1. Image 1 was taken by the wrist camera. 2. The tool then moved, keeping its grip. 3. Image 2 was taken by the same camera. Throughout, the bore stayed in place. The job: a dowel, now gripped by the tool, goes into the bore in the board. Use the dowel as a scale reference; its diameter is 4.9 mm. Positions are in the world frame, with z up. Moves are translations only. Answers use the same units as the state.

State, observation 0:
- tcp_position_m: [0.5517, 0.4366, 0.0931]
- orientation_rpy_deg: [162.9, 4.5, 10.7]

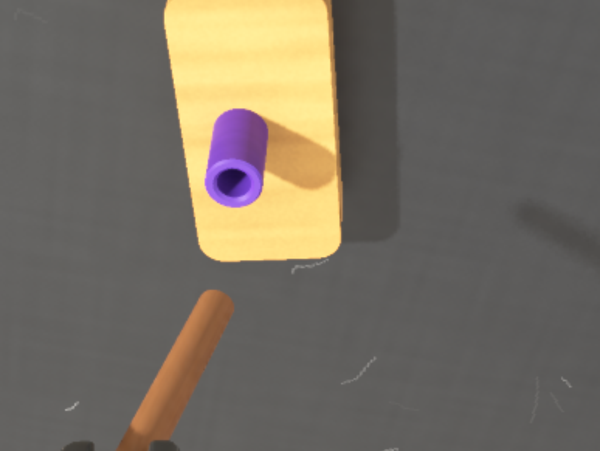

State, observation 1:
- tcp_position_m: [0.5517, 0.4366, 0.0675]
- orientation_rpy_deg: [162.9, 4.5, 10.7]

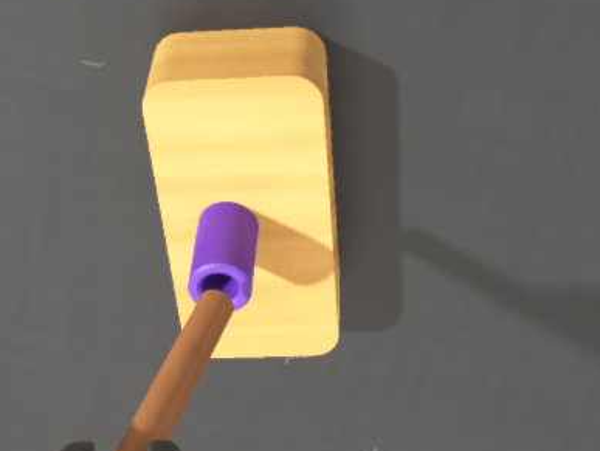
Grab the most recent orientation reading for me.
[162.9, 4.5, 10.7]
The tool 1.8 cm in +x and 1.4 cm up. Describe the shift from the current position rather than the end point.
[0.0180, 0.0000, 0.0140]
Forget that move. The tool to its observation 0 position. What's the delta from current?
[0.0000, 0.0000, 0.0256]
